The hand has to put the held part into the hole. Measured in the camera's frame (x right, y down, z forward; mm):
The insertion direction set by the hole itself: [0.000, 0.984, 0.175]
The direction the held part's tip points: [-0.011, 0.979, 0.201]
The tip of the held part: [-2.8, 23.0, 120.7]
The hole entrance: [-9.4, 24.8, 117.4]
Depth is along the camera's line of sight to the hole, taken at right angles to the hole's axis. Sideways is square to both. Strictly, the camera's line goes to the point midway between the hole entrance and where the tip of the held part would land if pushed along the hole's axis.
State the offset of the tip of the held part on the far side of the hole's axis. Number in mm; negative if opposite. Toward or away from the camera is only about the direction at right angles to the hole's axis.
3.3

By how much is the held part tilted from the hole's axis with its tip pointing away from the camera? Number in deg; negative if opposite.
1.5

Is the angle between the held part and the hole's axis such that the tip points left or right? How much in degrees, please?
0.5° left

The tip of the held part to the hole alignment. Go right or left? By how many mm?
6.7 mm left
